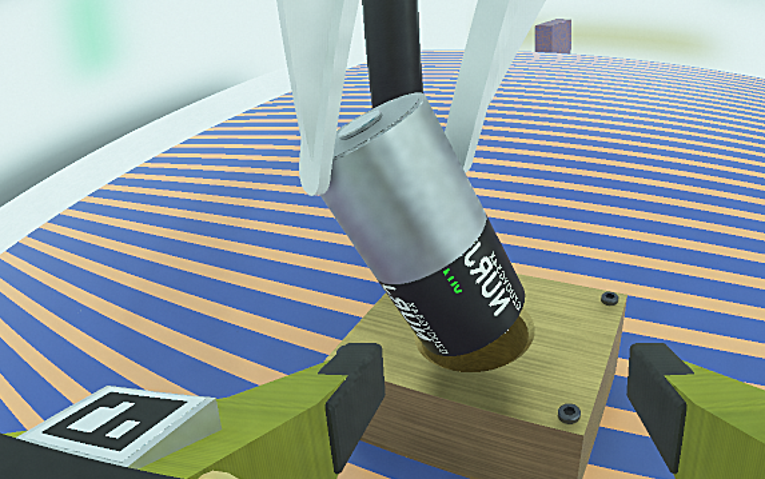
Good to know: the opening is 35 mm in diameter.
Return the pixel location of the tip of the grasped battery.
(471, 313)
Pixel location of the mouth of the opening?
(474, 329)
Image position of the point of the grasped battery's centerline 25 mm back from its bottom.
(431, 245)
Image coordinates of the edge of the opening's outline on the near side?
(477, 367)
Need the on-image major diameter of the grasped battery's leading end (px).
115
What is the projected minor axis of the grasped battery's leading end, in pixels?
67
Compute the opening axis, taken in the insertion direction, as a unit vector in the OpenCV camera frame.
[0.02, 0.81, 0.58]
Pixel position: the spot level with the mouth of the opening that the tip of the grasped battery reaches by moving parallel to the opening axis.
(475, 353)
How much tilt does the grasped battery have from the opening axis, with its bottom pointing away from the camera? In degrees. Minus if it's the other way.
0
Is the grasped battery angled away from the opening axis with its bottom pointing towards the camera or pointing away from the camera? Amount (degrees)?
0 degrees
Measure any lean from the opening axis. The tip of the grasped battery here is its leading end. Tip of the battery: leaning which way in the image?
Right
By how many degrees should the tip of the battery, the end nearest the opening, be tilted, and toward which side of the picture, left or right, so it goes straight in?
22° to the left
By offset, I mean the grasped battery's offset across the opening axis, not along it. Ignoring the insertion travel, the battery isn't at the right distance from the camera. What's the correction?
Move it farther from the camera.
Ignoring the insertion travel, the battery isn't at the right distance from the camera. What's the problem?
It's too close to the camera.
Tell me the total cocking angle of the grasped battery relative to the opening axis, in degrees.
22
